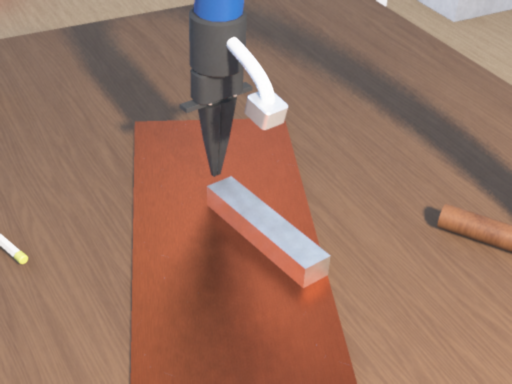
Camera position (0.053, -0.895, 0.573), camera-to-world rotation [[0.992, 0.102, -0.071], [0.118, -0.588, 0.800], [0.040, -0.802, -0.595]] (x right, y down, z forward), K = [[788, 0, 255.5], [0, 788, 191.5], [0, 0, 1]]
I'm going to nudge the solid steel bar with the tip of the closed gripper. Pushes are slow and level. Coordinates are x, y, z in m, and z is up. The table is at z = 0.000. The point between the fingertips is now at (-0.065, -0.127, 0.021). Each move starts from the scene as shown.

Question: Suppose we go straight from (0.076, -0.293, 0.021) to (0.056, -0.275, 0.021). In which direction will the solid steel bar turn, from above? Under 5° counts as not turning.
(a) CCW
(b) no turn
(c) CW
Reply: b

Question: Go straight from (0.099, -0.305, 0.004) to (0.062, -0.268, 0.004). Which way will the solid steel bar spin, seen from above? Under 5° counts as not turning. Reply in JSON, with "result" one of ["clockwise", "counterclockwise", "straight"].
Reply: {"result": "straight"}

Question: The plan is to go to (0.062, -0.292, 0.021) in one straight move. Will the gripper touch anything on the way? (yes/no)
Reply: yes

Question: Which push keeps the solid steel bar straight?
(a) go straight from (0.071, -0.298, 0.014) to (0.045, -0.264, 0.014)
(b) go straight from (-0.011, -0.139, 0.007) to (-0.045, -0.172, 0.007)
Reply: (a)

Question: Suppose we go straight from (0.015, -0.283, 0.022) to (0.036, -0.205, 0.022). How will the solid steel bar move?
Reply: It slides, and turns counterclockwise by about 30° (seen from above).

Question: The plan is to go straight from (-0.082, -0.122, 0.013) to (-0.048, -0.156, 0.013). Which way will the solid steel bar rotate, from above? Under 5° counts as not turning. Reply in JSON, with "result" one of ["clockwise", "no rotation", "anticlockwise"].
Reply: {"result": "no rotation"}

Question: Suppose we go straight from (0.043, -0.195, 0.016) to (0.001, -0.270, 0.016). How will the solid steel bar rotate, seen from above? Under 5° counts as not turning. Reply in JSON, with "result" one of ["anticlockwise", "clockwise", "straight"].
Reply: {"result": "clockwise"}

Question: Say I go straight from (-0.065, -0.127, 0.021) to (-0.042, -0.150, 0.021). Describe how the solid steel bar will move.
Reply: It slides along with almost no turn.

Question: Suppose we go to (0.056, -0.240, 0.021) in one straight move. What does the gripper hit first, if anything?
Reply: The solid steel bar
